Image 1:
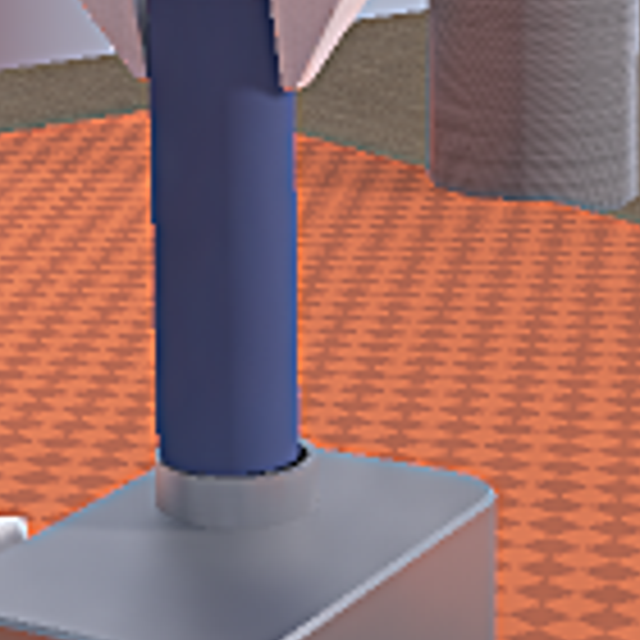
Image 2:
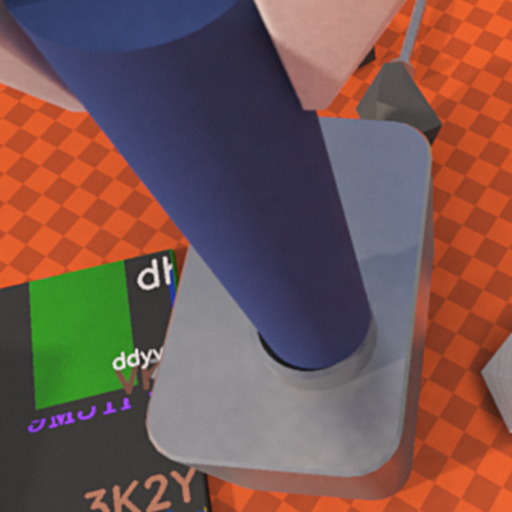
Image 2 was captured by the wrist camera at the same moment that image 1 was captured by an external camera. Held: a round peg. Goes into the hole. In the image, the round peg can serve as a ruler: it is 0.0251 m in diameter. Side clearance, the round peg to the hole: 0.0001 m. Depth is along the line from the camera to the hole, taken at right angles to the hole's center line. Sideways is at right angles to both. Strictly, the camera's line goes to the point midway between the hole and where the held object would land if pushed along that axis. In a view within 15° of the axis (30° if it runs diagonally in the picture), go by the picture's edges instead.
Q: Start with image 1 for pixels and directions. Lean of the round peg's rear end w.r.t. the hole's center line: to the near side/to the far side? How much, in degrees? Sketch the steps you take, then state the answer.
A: If it were straight, the round peg would be seen about 72° from end-on
It's seen about 72° from end-on
Its rear end leans 72 - 72 = 0°
So: 0 deg

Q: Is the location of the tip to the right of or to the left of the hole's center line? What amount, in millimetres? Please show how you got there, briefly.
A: Tip at (227, 452), hole at (236, 452)
Gap along the axis ≈ 0.2 mm
Pushed straight in, it lands at (227, 452)
Its miss has a component of 8.2 px left
Scale that way ≈ 5.68 px/mm
Offset = 8.2 / 5.68 = 1.4 mm
So: 1.4 mm left

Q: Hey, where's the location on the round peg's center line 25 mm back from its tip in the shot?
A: (225, 315)

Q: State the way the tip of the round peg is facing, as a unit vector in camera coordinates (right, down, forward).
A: [0.03, 0.98, 0.19]

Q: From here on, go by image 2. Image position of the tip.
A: (317, 317)

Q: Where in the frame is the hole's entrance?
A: (311, 320)

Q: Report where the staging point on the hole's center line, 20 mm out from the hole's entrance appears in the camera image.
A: (289, 278)

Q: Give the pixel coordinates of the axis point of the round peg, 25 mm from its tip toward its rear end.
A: (290, 263)

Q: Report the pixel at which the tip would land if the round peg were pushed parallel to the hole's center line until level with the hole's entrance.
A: (317, 318)
